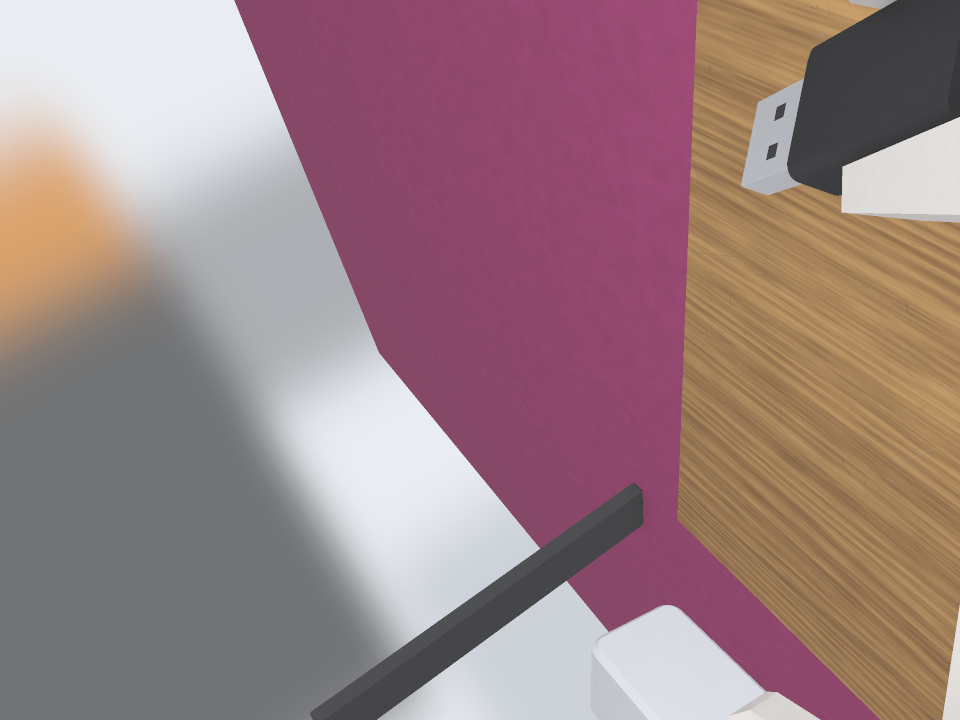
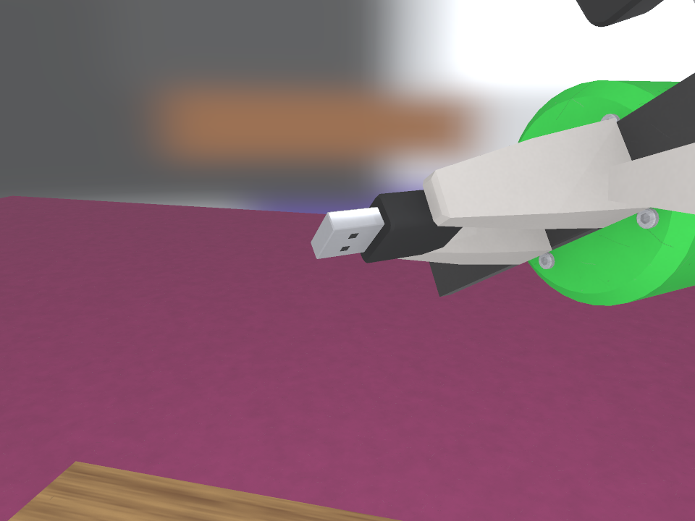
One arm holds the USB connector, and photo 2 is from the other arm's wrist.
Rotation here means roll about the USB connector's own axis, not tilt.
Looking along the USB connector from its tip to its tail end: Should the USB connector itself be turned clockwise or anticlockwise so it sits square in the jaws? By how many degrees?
clockwise, 12°
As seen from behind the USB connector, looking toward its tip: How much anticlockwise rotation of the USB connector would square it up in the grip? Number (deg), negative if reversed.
12
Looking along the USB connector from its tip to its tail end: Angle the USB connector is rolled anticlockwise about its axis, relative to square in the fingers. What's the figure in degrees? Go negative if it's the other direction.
12
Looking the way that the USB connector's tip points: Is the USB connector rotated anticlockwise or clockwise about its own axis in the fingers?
clockwise
